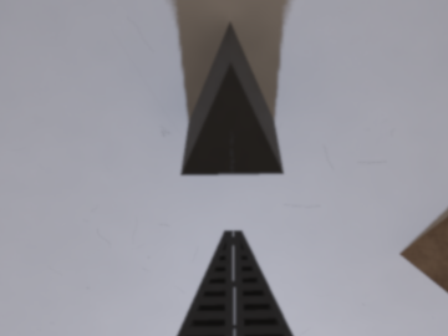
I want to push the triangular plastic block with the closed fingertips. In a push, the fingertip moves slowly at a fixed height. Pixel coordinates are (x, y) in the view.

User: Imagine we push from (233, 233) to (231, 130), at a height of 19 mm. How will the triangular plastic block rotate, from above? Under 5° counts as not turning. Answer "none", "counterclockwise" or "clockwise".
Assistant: none
